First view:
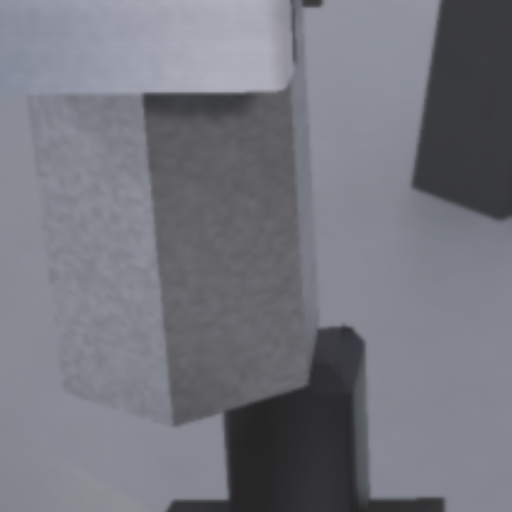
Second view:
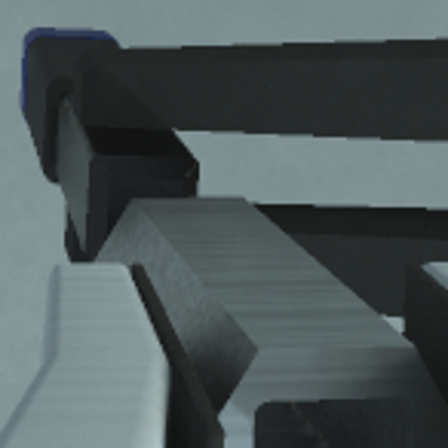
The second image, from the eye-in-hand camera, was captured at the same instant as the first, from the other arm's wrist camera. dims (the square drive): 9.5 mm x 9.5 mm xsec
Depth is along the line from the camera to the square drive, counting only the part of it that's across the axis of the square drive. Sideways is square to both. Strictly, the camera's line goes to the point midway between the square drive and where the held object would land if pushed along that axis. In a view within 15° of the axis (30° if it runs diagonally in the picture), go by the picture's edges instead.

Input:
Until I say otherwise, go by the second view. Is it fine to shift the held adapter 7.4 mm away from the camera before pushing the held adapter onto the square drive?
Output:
Not yet. That move goes the wrong way. Swing the held adapter's tail end 4° left and 2° towards the camera, pivoting on its leading end. Turn it 2° clockwise, as seen from its tail end. Shift the held adapter 7.4 mm towards the camera. Then guide it straight on.
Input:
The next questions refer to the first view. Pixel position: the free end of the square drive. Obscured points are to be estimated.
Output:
[294, 344]
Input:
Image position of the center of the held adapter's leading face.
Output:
[197, 357]
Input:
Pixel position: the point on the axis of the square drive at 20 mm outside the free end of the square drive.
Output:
[282, 82]
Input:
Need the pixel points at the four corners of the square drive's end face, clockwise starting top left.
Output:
[251, 323], [353, 322], [341, 367], [232, 368]
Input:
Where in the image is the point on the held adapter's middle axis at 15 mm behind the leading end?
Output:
[181, 160]
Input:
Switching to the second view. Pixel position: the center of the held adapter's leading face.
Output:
[184, 289]
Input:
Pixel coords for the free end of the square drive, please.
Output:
[144, 214]
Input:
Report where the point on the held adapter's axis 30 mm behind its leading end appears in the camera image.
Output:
[288, 421]
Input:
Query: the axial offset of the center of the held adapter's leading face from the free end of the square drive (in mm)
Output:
0.8 mm
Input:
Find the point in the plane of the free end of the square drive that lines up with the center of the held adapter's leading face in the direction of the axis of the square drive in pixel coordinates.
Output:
[182, 286]
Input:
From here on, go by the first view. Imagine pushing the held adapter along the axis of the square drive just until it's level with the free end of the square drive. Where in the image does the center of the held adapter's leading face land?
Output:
[198, 367]
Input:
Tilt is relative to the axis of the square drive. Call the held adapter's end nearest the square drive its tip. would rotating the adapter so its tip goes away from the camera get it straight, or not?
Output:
no
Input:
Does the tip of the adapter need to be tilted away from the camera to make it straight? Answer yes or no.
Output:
no
